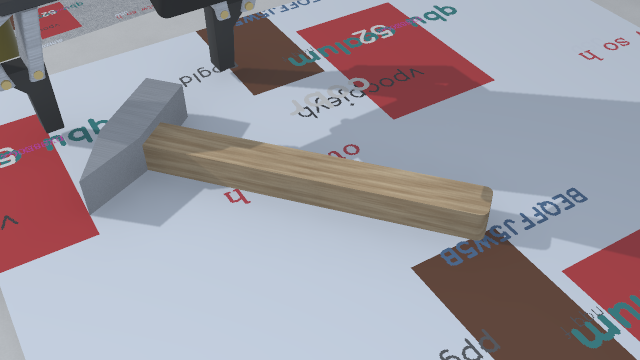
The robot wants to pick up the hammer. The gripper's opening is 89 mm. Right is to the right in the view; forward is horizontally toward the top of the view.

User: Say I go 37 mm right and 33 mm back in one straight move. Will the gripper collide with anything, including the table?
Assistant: Yes.
